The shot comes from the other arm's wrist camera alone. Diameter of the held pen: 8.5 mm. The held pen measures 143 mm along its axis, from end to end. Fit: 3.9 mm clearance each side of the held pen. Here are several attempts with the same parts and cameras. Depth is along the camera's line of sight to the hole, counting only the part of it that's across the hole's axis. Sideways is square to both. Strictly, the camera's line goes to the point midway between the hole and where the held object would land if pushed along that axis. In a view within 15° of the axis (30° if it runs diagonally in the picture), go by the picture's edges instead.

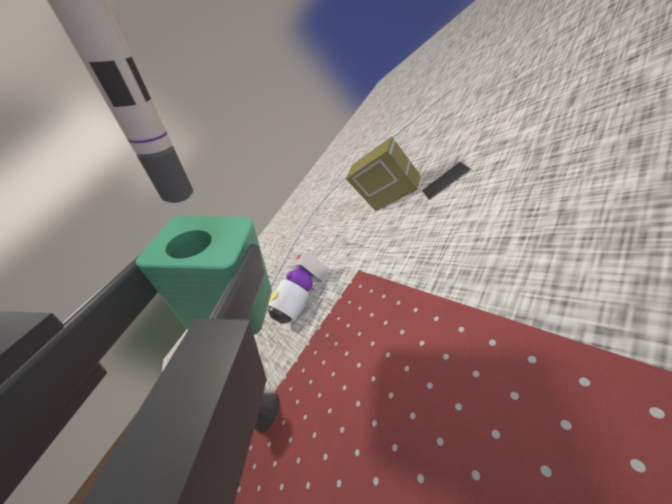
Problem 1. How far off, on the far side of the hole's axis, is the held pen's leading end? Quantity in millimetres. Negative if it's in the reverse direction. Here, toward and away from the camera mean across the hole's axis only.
-14
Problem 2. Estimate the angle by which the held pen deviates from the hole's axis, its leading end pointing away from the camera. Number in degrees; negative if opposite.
+0.3

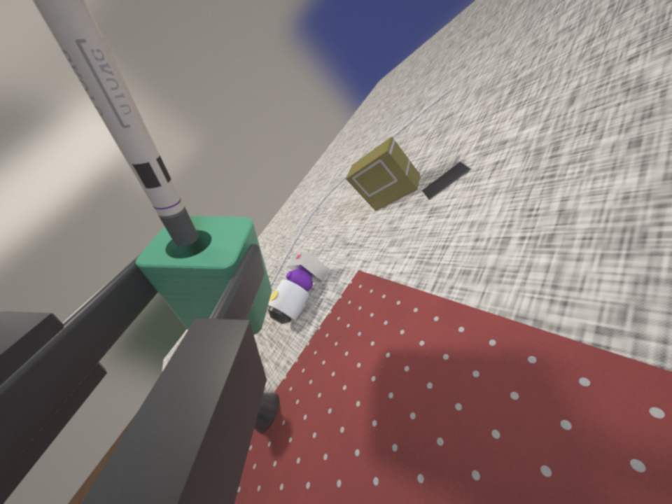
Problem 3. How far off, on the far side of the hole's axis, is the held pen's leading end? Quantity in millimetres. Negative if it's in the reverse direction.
0
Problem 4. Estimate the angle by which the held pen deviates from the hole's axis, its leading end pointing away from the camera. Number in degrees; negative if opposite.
0.0

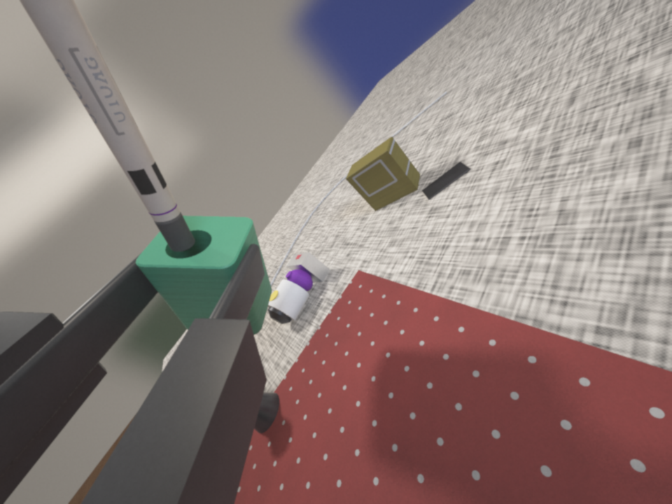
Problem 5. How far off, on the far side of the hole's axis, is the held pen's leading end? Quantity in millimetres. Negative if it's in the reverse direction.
0
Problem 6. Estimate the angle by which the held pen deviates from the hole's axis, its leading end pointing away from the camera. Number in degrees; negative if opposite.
0.0

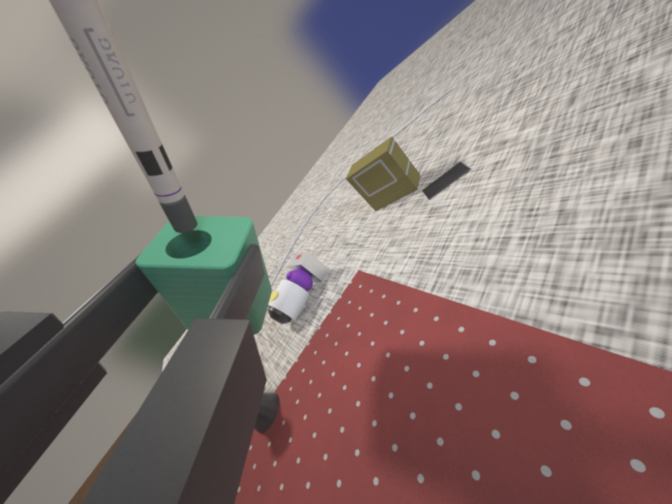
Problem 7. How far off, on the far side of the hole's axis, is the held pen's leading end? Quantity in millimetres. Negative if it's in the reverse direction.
+5
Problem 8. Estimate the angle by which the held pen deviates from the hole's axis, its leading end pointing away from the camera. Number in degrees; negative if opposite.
+2.8

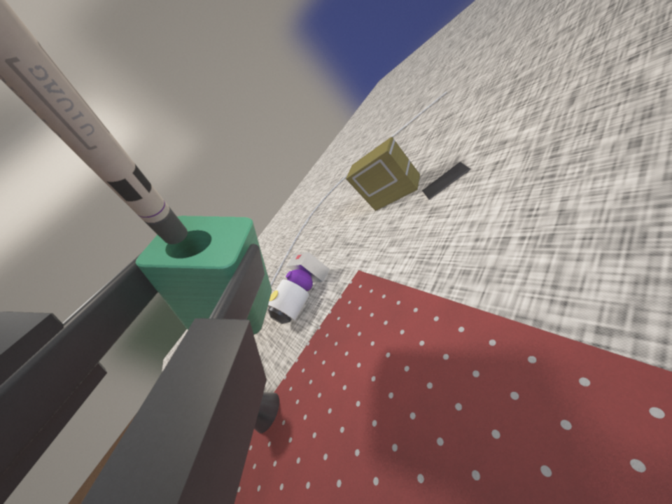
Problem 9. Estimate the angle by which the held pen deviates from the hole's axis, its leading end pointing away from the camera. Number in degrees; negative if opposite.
+16.5

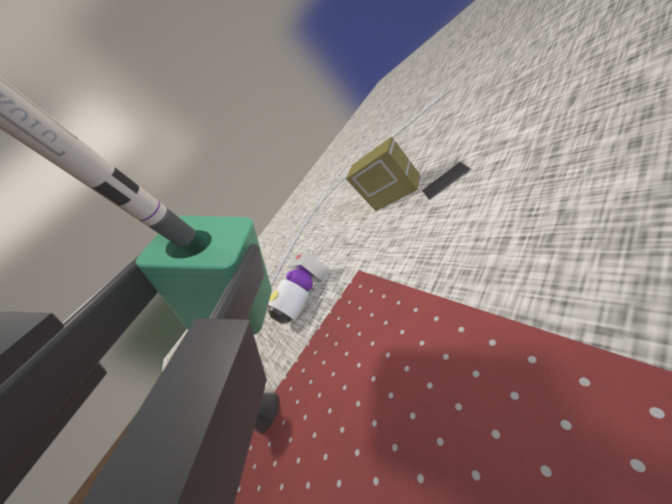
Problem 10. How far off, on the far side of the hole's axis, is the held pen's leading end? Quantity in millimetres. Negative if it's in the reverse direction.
+1
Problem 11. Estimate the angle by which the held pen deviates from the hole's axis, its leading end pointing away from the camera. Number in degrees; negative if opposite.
+2.3

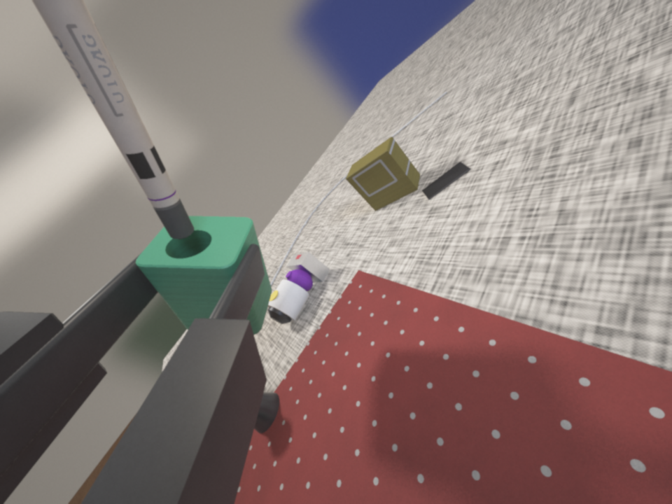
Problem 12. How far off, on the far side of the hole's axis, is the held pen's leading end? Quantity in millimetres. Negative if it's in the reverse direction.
+2
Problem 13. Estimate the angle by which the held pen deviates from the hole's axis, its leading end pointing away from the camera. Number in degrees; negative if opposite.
0.0

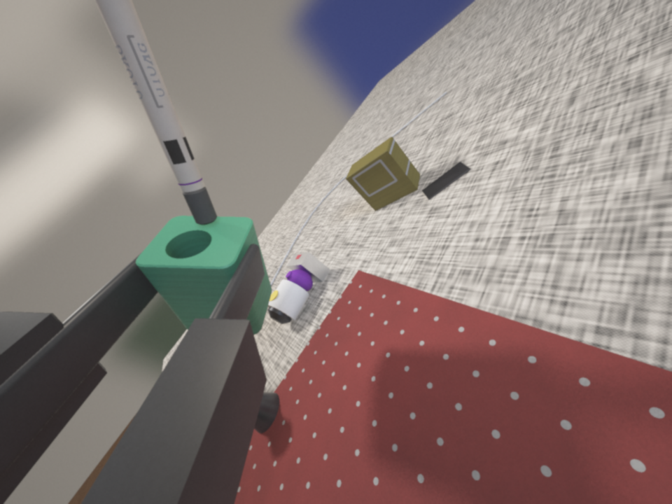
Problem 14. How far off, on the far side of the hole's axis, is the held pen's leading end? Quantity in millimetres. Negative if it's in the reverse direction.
+9
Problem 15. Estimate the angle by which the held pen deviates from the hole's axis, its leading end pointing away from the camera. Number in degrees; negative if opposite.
-10.8
